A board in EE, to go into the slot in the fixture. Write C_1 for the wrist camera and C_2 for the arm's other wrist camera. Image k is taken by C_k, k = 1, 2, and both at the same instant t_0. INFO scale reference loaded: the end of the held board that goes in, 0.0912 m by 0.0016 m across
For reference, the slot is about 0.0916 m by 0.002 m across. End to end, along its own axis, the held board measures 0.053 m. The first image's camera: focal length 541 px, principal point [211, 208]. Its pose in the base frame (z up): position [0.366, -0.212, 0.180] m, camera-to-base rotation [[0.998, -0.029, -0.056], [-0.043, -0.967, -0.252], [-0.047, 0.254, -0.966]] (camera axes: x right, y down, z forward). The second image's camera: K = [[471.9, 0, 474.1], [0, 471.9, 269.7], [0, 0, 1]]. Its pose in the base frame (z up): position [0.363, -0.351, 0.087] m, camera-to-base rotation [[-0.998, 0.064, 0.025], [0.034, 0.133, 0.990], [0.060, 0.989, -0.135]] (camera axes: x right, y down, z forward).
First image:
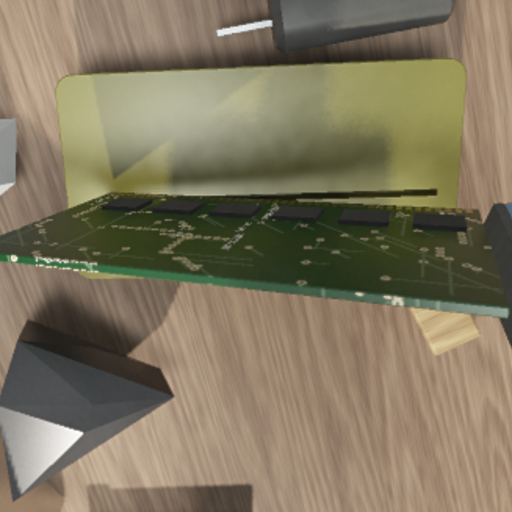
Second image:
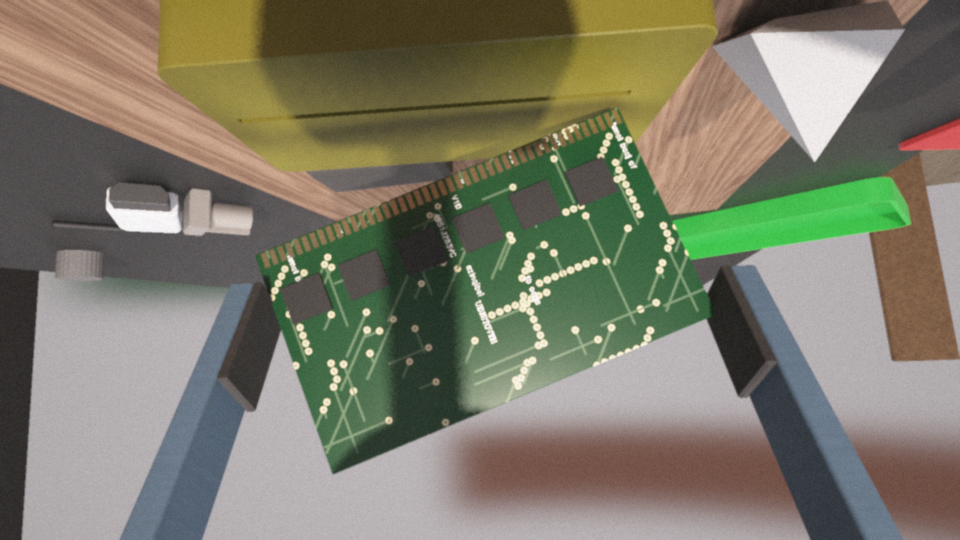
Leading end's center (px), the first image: [272, 202]
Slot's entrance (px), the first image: [268, 197]
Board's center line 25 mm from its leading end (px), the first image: [239, 230]
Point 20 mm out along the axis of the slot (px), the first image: [273, 216]
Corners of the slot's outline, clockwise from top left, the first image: [112, 198], [430, 189], [429, 196], [112, 205]
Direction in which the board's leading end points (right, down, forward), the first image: [0.37, -0.24, 0.90]
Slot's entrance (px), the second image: [432, 107]
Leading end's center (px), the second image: [437, 181]
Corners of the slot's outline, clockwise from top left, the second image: [245, 118], [622, 91], [620, 95], [249, 122]
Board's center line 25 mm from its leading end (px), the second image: [478, 279]
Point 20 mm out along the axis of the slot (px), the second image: [436, 189]
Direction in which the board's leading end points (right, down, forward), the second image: [-0.38, -0.92, 0.12]
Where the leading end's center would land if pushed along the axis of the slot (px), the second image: [434, 112]
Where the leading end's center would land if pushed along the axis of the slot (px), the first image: [268, 187]
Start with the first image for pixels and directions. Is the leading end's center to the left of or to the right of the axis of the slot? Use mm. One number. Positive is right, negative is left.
-0.1
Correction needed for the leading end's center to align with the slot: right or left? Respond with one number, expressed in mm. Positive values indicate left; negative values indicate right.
-0.1
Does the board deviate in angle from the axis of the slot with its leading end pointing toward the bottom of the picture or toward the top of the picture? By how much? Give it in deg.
0 degrees
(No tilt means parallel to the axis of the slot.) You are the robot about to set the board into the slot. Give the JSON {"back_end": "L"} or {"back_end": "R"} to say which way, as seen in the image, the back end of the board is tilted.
{"back_end": "L"}
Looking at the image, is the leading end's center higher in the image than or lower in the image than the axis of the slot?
Higher
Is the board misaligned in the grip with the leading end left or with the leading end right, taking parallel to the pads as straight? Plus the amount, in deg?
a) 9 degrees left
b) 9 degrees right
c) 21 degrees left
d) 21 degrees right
d
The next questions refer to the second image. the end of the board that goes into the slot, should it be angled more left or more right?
right
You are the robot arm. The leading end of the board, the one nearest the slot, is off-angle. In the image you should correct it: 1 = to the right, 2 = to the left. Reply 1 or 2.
1
